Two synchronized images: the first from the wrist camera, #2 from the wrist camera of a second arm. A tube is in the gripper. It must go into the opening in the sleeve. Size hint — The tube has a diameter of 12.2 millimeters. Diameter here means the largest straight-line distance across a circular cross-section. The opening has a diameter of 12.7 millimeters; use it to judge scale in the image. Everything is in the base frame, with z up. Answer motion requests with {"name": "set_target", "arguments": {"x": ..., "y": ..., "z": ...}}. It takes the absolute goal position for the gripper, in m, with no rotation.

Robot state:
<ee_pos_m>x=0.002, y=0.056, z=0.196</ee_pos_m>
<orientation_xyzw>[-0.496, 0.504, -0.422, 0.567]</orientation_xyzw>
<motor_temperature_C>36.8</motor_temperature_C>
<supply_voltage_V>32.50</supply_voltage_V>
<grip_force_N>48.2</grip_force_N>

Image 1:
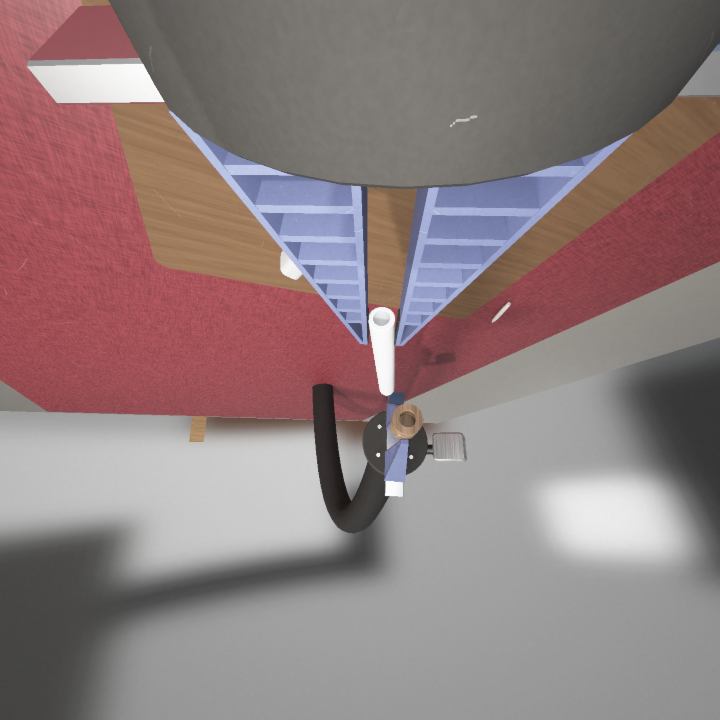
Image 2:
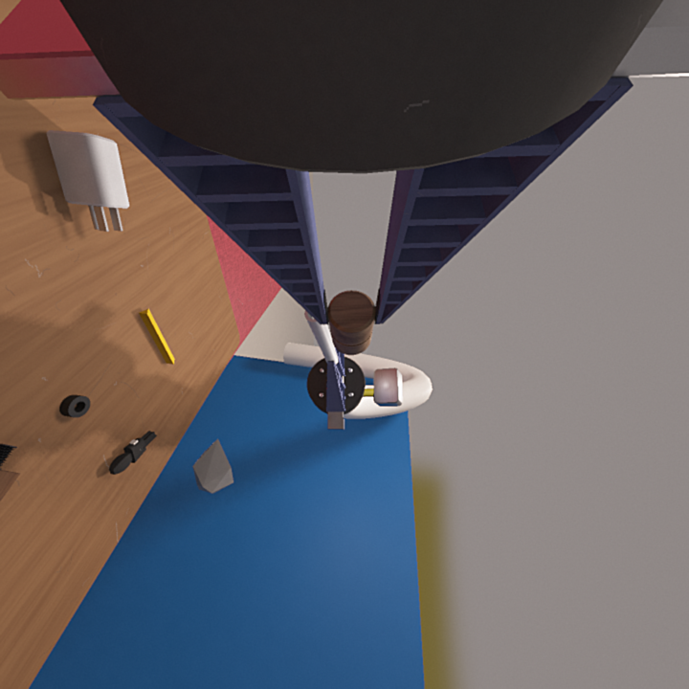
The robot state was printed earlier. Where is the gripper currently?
x=0.002, y=0.056, z=0.196
